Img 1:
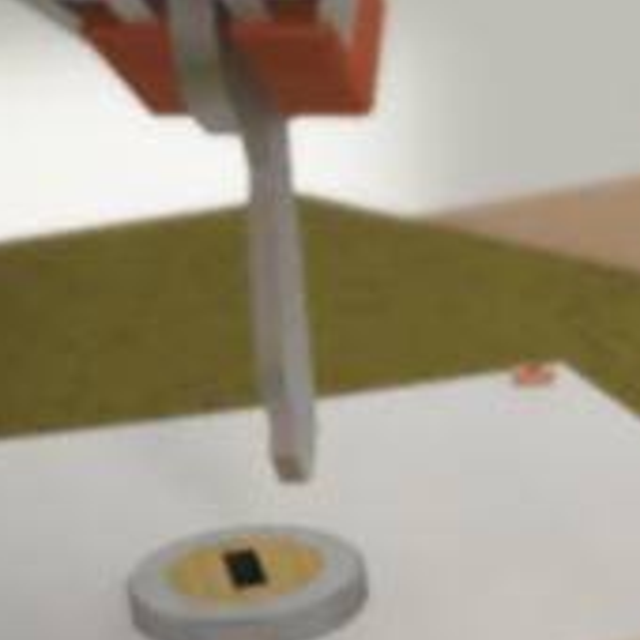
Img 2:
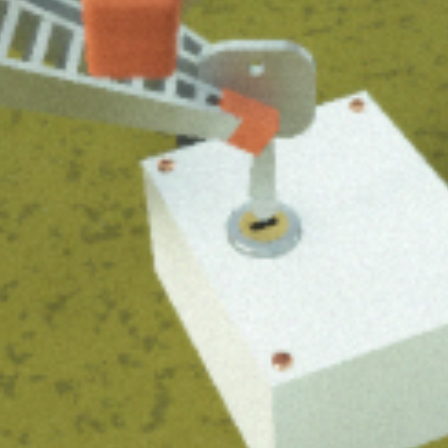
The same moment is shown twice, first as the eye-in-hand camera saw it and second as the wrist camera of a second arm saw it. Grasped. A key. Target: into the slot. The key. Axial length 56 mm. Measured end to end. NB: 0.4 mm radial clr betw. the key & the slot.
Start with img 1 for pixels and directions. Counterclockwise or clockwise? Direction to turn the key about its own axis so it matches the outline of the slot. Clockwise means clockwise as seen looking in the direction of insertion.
counterclockwise

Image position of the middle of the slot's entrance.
(244, 568)

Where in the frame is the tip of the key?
(297, 478)

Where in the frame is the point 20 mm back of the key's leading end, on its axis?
(271, 233)

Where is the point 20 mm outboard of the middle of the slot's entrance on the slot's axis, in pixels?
(214, 335)

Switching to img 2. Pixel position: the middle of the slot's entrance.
(263, 224)

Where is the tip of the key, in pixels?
(263, 217)

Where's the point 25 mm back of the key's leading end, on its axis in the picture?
(259, 144)

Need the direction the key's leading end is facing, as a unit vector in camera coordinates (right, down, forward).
[0.09, 0.79, 0.60]

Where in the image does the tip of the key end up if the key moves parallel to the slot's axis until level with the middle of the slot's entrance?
(264, 239)

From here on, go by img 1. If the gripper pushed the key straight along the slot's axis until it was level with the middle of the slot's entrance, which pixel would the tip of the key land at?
(309, 569)
